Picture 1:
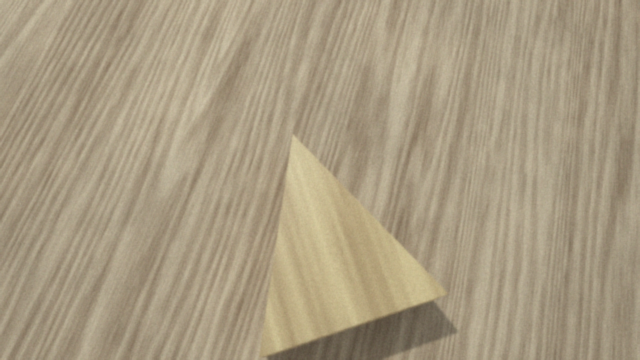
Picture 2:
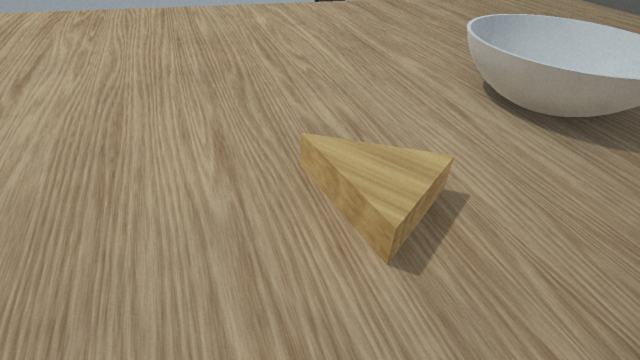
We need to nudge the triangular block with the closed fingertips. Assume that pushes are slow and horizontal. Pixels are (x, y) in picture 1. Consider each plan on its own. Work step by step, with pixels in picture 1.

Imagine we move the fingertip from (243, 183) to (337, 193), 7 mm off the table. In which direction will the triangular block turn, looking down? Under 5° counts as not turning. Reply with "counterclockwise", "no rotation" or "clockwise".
Center of mass: (331, 260)
Looking along the push, its line passes 29 mm left of the center of mass.
Pushing on the left turns it clockwise.
Answer: clockwise

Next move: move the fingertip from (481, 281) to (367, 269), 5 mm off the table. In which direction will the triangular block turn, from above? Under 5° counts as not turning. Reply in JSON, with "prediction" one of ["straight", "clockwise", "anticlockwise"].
Center of mass: (331, 260)
Looking along the push, its line passes 1 mm left of the center of mass.
The fingertip meets that side 48° from head-on, so it slides along it, and the force ends up left of the center of mass.
That turns it clockwise.
Answer: {"prediction": "clockwise"}

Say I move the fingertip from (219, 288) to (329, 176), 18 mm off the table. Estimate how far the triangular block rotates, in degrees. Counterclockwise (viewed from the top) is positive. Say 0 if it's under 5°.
Center of mass: (331, 260)
Looking along the push, its line passes 23 mm left of the center of mass.
Pushing on the left turns it clockwise.
Answer: -24

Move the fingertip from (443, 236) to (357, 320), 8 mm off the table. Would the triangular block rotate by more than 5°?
Center of mass: (331, 260)
Looking along the push, its line passes 23 mm left of the center of mass.
Pushing on the left turns it clockwise.
Answer: Yes
